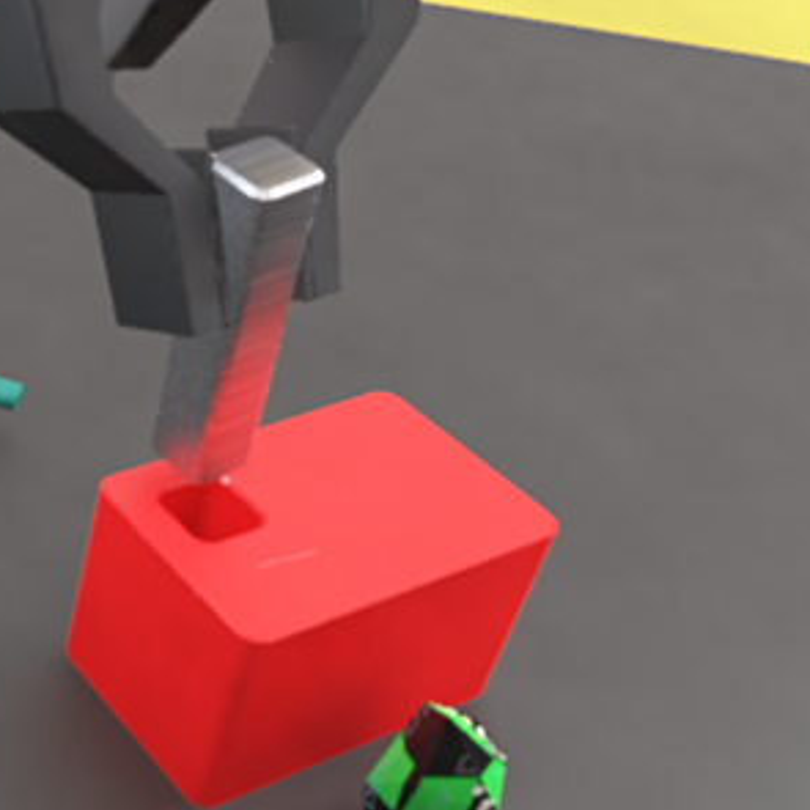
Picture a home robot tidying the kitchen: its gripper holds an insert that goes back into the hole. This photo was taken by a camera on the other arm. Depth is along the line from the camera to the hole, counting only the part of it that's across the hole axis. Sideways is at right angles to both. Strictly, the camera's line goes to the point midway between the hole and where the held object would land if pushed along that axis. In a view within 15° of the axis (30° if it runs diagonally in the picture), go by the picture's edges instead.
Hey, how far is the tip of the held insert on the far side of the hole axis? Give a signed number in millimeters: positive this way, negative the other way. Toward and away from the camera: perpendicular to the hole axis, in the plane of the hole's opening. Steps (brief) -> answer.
Lower end at (198, 455), hole at (210, 507)
Gap along the axis ≈ 4.5 mm
Pushed straight in, it lands at (193, 474)
Its miss has a component of 27.8 px to the far side
Scale that way ≈ 3.5 px/mm
Offset = 27.8 / 3.5 = 7.9 mm
=> +7.9

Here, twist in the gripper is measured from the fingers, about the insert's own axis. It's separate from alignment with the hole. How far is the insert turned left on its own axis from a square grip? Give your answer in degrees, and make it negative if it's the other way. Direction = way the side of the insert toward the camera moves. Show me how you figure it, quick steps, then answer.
Across its lower end, its midline runs from (177, 435) to (220, 475)
Square in the fingers, that would run from (177, 435) to (220, 475)
So it's rolled about 0°
=> 0

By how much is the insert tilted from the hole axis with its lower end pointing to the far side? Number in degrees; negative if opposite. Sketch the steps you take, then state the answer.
If it were straight, the insert would be seen about 52° from end-on
It's seen about 47° from end-on
Its tail end leans 52 - 47 = 5° to the near side, so its lower end points to the far side
=> +5

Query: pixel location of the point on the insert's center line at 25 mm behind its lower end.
(223, 349)

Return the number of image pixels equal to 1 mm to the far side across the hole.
3.6

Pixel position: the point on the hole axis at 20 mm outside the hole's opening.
(234, 419)

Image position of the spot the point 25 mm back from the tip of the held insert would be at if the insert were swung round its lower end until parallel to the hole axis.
(228, 342)
